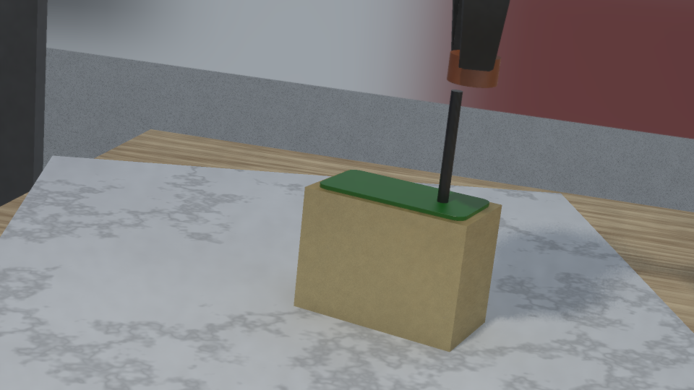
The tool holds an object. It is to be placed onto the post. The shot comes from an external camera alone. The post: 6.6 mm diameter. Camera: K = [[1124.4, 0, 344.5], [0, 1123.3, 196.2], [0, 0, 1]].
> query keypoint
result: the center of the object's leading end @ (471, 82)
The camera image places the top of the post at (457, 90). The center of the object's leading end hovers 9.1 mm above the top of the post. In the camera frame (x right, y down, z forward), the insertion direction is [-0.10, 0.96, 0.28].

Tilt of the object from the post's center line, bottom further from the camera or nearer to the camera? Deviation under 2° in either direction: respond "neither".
neither
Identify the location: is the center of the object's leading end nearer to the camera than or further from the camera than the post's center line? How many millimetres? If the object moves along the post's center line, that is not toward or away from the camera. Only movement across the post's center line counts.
Hard to tell from this view: somewhere between 24.0 mm nearer and 10.0 mm nearer. I'd look again from closer, or from another side.
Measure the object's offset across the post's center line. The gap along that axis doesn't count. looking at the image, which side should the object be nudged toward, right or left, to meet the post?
left
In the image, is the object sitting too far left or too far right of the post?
Right
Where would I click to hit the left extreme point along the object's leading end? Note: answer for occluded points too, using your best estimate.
(446, 79)
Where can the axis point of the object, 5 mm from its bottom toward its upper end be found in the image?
(473, 73)
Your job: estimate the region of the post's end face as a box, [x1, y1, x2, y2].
[451, 89, 462, 92]
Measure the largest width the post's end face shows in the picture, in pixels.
12 px
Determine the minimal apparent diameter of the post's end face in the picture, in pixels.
2 px
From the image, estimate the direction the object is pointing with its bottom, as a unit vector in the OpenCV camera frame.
[-0.10, 0.95, 0.29]
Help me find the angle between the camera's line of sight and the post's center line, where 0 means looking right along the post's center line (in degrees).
80°
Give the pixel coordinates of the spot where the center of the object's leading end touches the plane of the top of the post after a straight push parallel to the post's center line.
(469, 99)
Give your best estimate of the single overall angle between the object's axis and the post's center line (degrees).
1°
